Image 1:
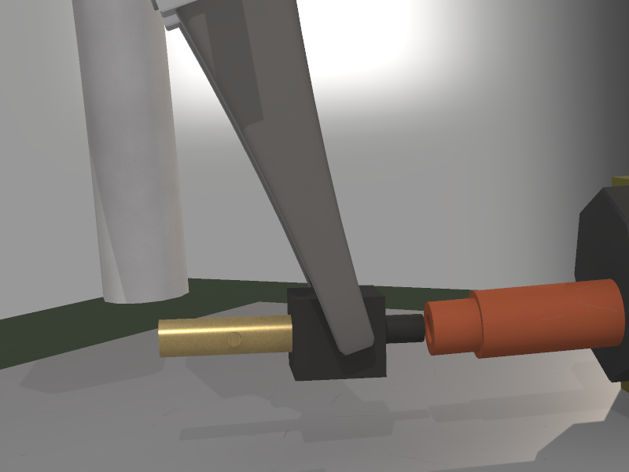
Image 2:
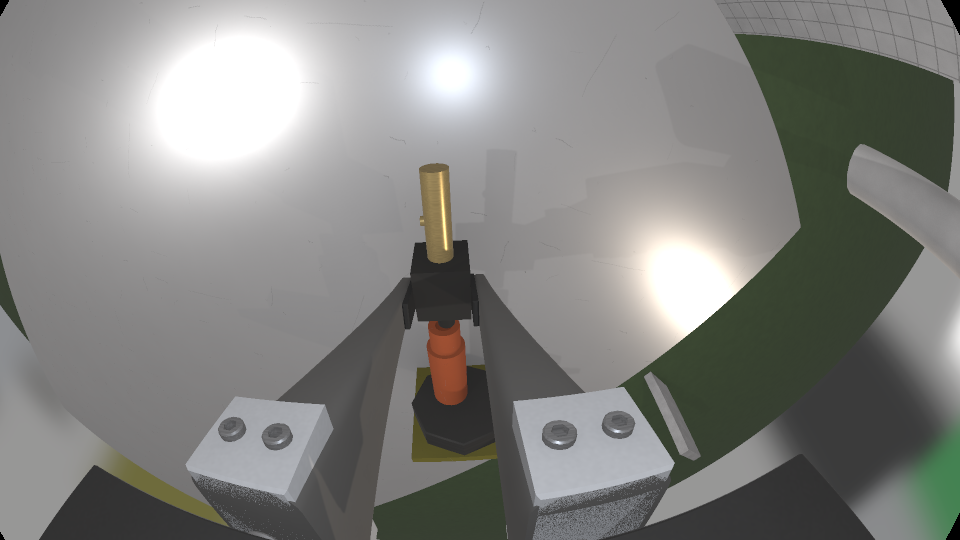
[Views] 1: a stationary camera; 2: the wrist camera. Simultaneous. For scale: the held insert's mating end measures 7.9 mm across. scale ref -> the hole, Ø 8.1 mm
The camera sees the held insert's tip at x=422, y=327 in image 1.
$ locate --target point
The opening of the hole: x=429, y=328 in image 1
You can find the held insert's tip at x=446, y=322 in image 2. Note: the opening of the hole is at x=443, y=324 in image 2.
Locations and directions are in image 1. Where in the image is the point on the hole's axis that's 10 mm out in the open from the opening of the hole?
x=393, y=332
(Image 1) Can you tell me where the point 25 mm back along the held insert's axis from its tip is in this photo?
x=333, y=331
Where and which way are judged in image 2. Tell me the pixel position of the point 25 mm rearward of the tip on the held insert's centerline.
x=442, y=279
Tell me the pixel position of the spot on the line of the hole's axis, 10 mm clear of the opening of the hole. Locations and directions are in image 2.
x=442, y=308
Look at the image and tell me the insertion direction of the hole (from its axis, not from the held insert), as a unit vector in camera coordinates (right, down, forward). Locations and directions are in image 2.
[0.01, 0.83, 0.56]
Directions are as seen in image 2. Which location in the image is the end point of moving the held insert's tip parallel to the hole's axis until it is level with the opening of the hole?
x=446, y=324
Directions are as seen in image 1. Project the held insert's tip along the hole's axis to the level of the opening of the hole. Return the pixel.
x=428, y=327
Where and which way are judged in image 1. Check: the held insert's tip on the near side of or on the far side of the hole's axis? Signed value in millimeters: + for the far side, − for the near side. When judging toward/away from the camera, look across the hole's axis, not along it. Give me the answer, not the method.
1.4
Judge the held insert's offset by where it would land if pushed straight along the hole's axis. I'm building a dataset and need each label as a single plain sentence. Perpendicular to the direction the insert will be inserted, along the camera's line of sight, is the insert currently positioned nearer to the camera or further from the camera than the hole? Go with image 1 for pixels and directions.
It is positioned further from the camera.
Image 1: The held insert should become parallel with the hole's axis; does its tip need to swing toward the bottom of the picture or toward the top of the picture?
Up
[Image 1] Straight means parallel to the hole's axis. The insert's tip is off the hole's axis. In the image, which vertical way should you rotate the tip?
Up
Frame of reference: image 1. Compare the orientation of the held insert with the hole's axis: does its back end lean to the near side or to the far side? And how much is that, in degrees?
1° to the near side
